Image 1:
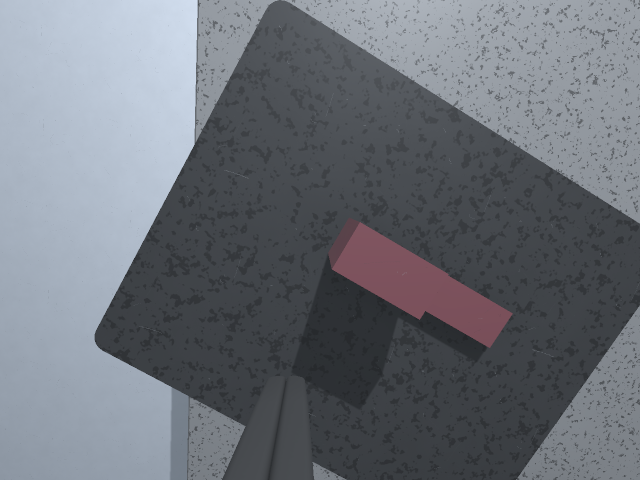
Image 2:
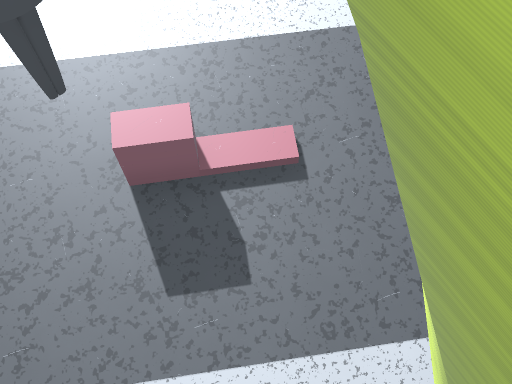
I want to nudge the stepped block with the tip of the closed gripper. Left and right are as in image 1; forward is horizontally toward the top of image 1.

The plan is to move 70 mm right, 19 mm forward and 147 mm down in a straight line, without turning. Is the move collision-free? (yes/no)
no
